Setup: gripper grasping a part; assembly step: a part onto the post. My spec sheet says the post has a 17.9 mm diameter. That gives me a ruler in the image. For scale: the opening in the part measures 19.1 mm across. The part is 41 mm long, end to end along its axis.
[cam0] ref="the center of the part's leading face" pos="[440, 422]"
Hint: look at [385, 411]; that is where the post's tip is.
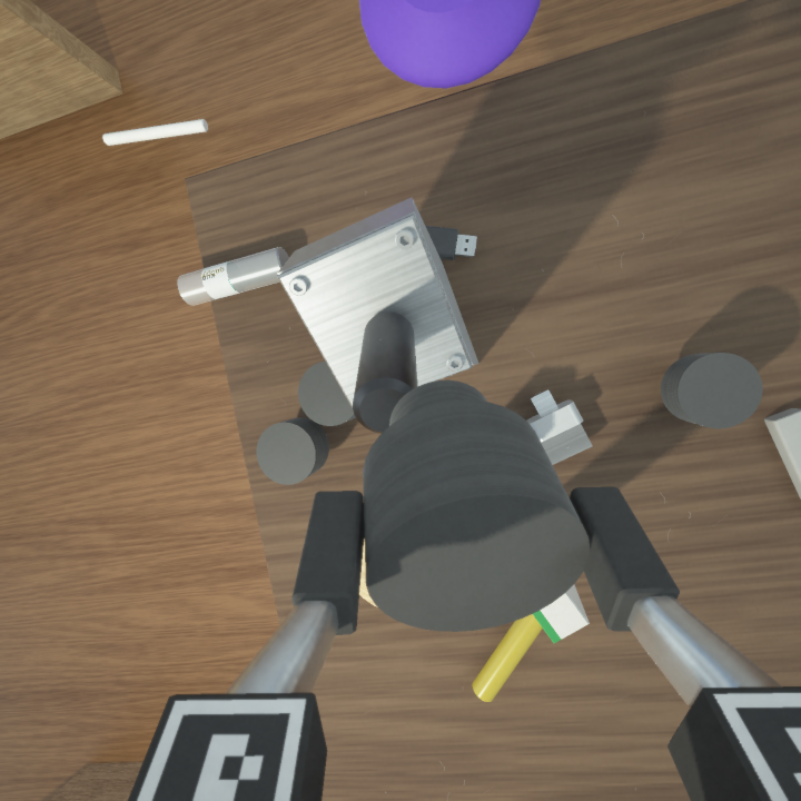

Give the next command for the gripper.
Tilt the part's back end 4° left and 4° towards the camera, pivoting on its leading end. Move the part 13.6 mm left and 2.5 mm away from the camera. Then slide it straight on.
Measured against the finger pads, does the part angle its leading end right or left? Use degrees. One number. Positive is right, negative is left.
-5
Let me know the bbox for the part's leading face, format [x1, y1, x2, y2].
[389, 379, 490, 459]
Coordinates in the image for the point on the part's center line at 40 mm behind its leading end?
[476, 565]
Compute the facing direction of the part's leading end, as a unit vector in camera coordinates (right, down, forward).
[-0.09, -0.58, 0.81]
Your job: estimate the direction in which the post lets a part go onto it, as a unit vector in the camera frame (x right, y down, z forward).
[0.00, -0.53, 0.85]
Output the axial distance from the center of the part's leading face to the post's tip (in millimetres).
9.9 mm
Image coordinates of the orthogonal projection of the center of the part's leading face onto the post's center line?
[384, 432]
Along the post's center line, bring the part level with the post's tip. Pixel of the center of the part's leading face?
[437, 400]
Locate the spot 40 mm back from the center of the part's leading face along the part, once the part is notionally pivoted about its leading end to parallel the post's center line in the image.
[458, 556]
